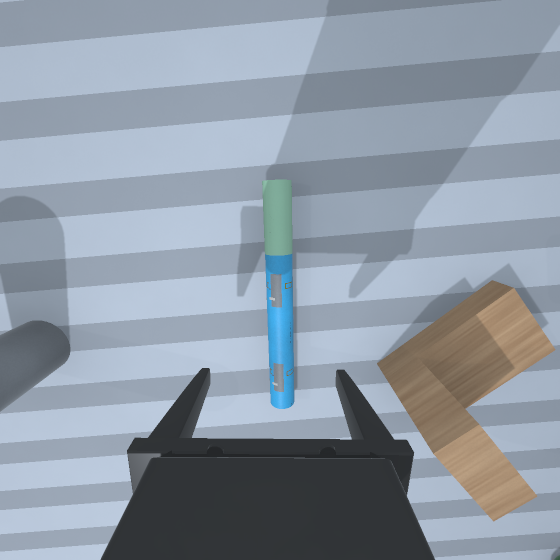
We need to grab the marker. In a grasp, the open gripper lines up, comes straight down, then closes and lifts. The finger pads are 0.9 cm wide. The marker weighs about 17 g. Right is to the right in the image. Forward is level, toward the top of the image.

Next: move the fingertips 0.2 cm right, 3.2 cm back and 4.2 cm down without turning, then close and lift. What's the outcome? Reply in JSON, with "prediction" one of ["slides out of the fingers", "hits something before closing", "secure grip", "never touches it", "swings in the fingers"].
{"prediction": "secure grip"}
